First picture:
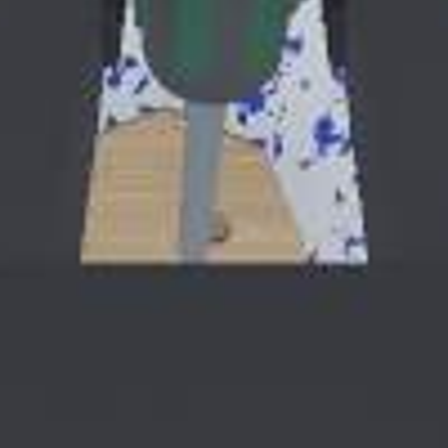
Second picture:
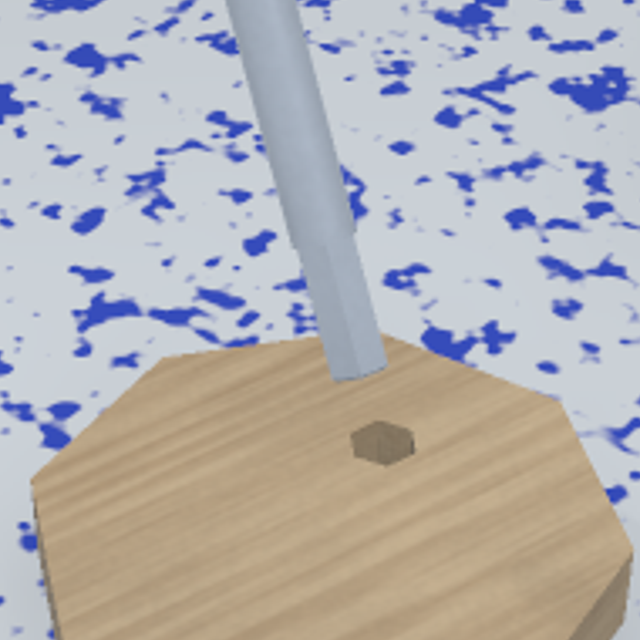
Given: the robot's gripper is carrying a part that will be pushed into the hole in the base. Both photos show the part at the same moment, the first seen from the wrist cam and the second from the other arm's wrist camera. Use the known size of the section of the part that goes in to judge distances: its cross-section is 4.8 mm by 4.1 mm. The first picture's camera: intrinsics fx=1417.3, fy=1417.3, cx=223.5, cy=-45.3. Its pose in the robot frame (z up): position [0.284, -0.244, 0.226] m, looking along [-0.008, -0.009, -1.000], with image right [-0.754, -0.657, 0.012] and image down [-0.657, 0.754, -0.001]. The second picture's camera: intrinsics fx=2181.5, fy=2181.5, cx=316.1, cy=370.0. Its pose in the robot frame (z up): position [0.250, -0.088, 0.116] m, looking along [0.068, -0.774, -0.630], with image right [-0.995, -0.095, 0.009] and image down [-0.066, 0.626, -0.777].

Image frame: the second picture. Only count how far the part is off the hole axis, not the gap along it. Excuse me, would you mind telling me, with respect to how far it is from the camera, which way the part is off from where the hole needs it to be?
Too near the camera
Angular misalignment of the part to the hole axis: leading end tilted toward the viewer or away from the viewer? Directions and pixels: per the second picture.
Toward
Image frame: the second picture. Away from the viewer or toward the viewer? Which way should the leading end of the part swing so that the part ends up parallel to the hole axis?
Away
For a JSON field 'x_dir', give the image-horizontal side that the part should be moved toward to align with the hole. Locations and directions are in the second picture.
right
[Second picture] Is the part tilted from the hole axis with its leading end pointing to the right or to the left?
Right
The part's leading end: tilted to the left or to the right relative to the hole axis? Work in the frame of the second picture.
Right
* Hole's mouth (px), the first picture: (216, 229)
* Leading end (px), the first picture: (193, 251)
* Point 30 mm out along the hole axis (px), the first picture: (217, 272)
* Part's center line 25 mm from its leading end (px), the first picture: (199, 188)
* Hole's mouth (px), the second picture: (382, 443)
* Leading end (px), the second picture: (360, 372)
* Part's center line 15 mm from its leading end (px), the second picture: (306, 172)
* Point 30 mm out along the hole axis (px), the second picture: (395, 105)
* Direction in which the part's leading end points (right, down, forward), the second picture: [0.26, 0.94, 0.20]
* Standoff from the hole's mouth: 9 mm
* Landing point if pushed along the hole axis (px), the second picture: (357, 470)
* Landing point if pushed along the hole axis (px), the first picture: (193, 238)
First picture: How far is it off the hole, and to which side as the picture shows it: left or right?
3 mm to the left
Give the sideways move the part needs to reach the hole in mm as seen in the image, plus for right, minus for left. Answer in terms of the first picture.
+3 mm
